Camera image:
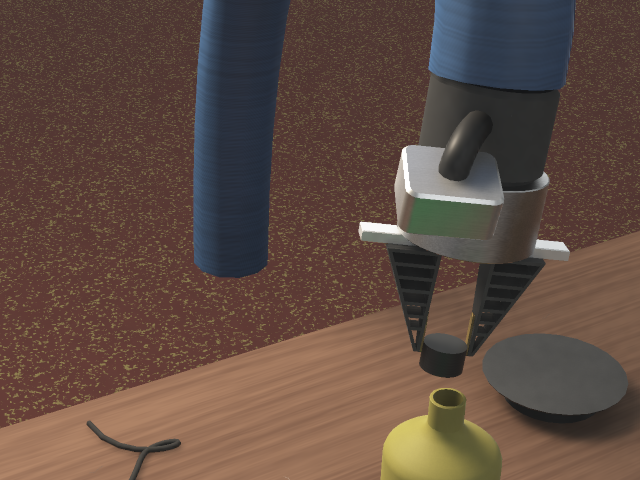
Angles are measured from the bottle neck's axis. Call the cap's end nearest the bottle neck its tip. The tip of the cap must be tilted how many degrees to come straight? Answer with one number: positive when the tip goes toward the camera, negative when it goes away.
-7°
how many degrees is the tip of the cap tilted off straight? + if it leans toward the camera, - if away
+7°
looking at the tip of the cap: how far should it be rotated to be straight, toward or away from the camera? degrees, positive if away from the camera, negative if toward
+7°
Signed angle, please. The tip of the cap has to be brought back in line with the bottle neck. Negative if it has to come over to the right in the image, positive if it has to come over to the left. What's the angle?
-5°
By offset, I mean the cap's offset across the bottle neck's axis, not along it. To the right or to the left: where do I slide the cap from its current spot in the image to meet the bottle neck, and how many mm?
To the right, 5.4 mm
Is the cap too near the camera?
No
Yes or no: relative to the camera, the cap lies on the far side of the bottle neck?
Yes
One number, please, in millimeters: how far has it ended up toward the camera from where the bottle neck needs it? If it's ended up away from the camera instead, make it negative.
-2.1 mm
